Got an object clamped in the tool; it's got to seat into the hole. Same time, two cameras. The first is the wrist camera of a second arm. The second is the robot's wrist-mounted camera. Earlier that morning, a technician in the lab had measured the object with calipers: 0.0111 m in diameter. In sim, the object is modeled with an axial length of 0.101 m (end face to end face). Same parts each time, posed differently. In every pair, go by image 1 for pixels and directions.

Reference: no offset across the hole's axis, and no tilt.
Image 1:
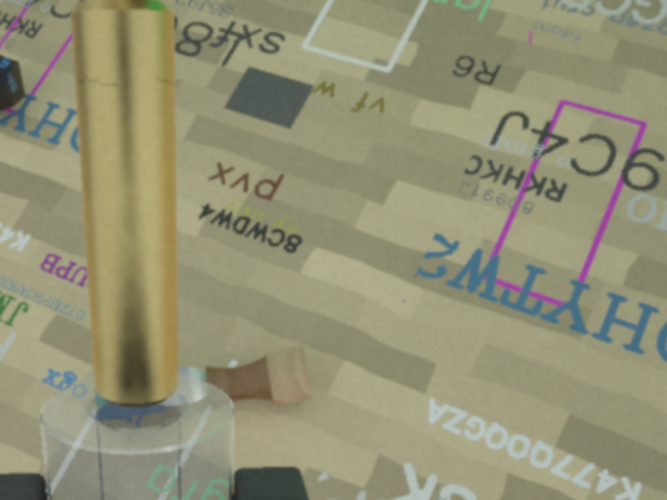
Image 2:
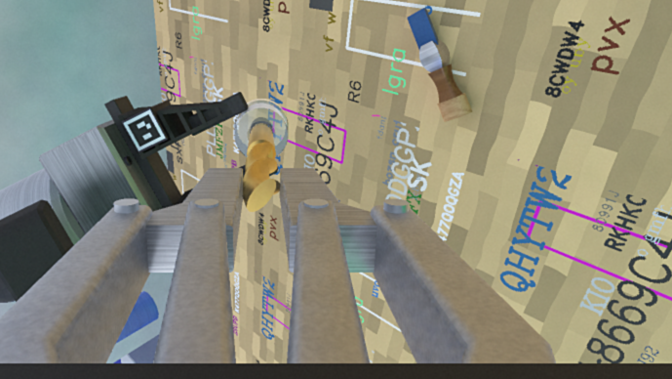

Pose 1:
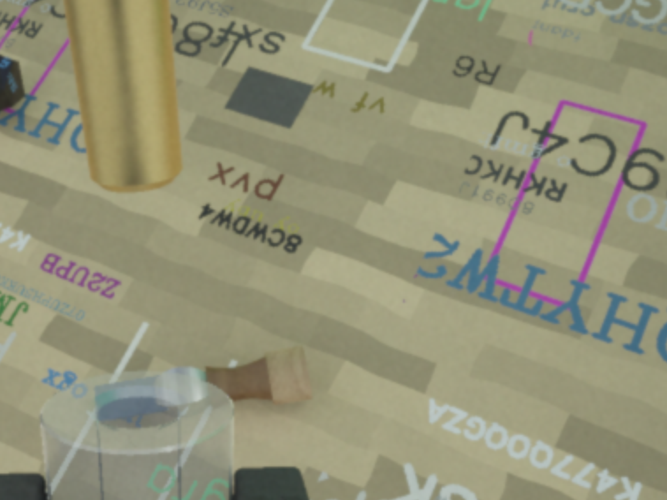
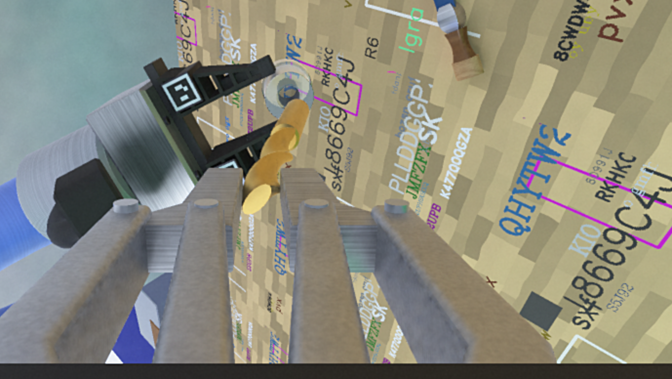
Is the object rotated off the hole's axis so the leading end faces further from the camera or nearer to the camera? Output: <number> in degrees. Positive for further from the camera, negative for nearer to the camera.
9
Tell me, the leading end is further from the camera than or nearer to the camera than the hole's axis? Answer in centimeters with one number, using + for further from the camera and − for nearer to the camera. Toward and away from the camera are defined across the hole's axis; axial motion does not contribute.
0.19
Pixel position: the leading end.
[137, 181]
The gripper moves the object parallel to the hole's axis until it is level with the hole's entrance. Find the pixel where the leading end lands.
[145, 399]
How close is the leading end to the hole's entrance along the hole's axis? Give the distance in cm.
2.87 cm

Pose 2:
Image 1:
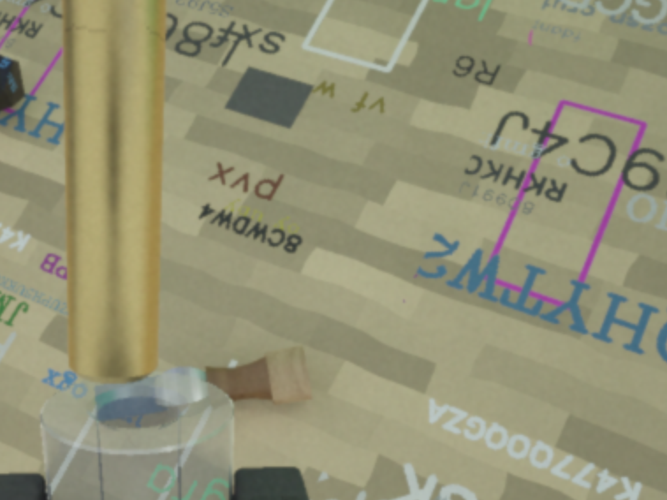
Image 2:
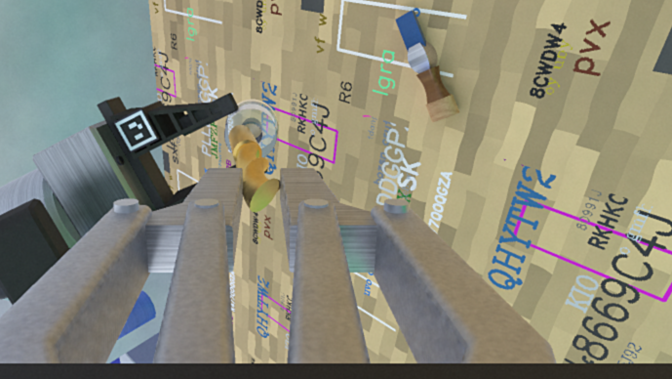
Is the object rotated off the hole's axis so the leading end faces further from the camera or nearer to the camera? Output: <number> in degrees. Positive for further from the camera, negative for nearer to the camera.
-5
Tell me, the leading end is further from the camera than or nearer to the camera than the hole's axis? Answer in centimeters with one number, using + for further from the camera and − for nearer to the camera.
-0.39
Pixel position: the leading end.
[113, 373]
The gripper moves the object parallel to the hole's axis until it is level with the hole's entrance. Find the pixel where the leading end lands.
[115, 419]
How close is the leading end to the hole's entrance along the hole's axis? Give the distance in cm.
0.63 cm

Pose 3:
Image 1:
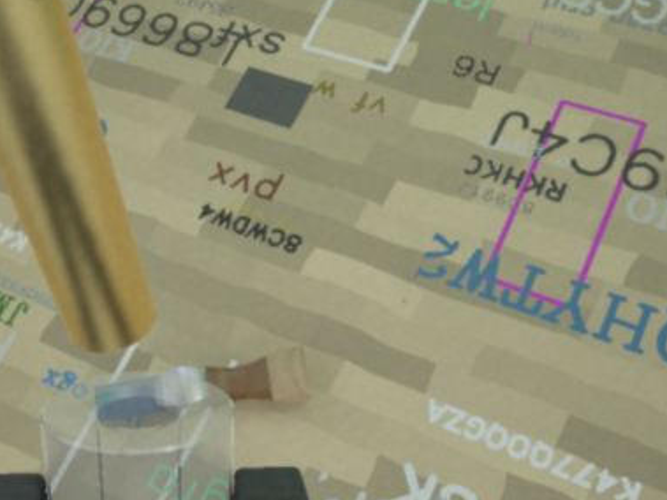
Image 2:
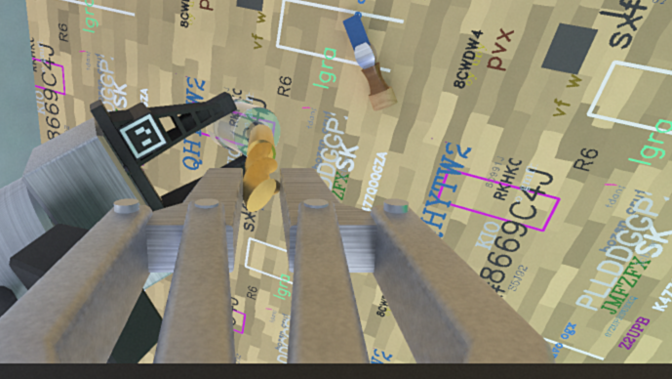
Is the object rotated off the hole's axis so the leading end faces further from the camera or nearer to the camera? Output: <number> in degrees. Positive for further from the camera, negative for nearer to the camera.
21
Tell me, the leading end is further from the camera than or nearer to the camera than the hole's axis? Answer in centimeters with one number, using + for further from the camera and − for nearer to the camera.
-0.26
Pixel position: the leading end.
[115, 328]
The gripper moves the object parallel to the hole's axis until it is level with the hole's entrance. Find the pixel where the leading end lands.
[119, 414]
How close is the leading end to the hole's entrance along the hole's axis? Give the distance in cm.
1.18 cm

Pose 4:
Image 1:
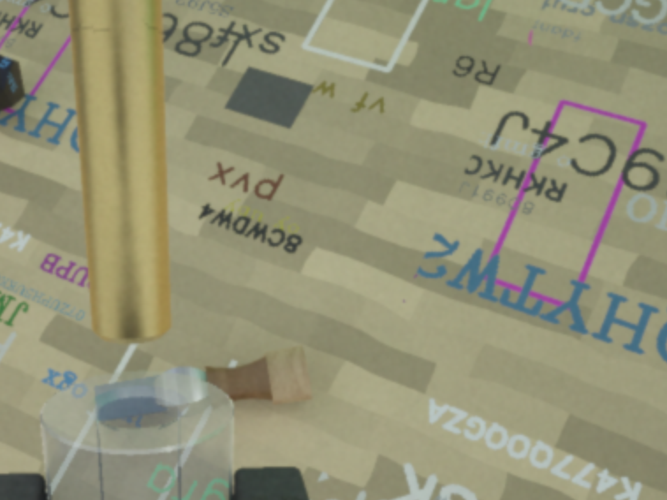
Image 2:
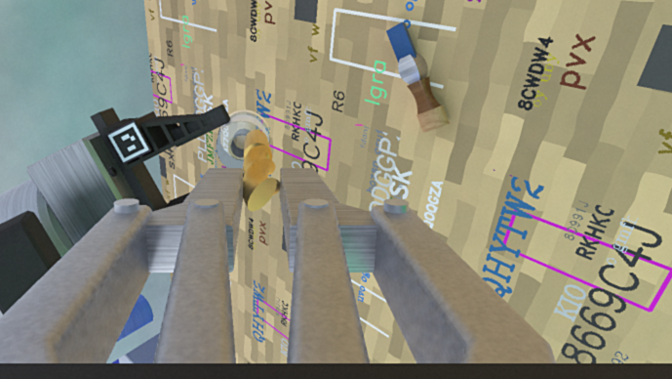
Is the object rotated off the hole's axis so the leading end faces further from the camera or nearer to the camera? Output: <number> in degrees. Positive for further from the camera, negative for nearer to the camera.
-2
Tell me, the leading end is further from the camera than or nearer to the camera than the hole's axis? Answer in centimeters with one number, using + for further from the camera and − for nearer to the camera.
0.83
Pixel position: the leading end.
[132, 334]
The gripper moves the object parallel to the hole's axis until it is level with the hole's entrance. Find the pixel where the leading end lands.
[134, 381]
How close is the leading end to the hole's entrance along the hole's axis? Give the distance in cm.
0.72 cm

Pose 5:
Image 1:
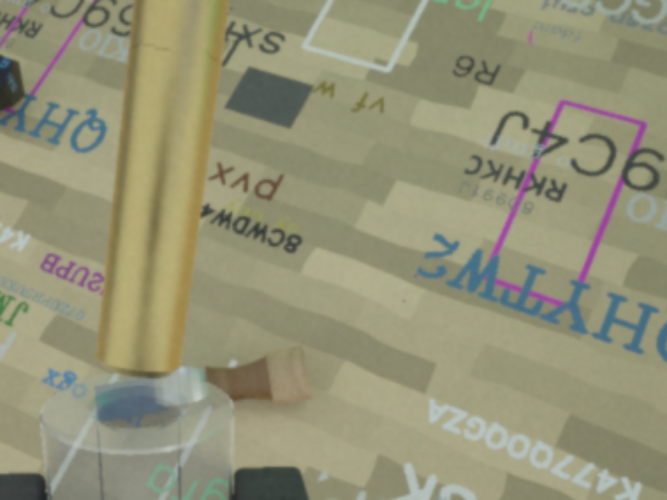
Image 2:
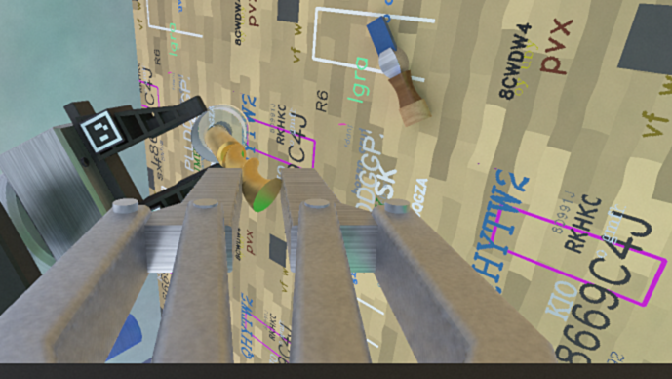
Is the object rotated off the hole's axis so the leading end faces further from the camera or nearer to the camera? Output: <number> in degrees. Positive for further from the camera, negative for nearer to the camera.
-10
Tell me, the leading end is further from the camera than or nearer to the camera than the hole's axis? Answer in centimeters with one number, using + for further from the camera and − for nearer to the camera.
-0.01
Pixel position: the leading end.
[137, 370]
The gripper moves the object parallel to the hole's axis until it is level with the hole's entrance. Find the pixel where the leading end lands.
[138, 405]
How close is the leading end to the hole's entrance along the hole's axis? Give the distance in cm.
0.51 cm
